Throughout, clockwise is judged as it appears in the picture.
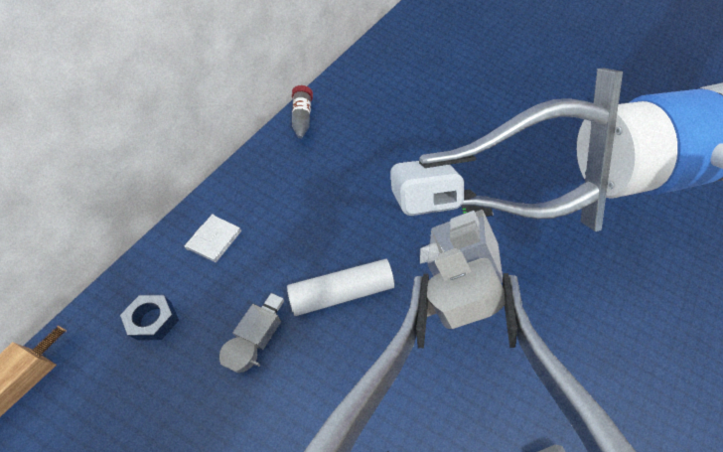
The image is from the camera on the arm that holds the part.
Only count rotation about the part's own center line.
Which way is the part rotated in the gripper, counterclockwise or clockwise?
Counterclockwise
